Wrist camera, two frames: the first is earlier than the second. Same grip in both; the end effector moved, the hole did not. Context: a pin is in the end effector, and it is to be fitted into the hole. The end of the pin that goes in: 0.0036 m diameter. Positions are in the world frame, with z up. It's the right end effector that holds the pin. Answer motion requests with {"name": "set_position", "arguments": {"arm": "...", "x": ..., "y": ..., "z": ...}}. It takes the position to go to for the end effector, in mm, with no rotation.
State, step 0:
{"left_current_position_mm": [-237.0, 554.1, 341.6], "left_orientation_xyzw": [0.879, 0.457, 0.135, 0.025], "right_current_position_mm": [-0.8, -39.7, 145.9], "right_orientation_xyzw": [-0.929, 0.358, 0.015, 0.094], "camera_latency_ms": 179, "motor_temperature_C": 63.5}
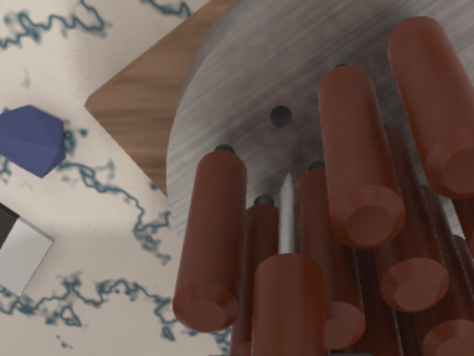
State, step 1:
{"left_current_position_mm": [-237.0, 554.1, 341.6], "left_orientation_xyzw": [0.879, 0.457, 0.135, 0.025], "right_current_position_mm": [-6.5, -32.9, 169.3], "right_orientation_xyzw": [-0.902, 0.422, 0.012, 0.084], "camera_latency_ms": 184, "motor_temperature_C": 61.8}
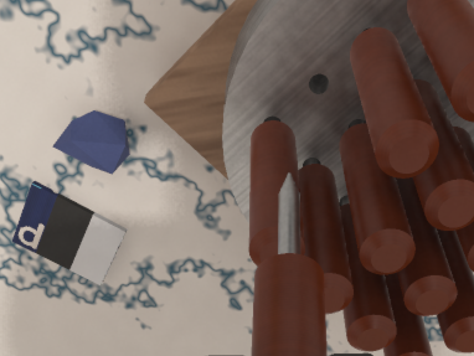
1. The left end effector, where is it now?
[-237.0, 554.1, 341.6]
